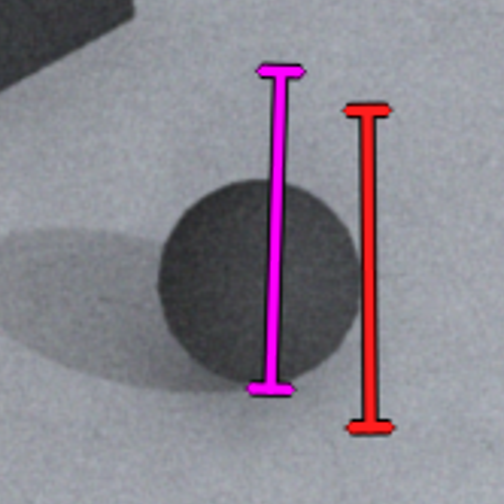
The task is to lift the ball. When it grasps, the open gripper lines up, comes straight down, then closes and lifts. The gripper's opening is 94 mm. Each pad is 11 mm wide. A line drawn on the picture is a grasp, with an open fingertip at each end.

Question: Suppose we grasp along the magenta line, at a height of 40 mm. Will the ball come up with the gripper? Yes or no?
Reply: No
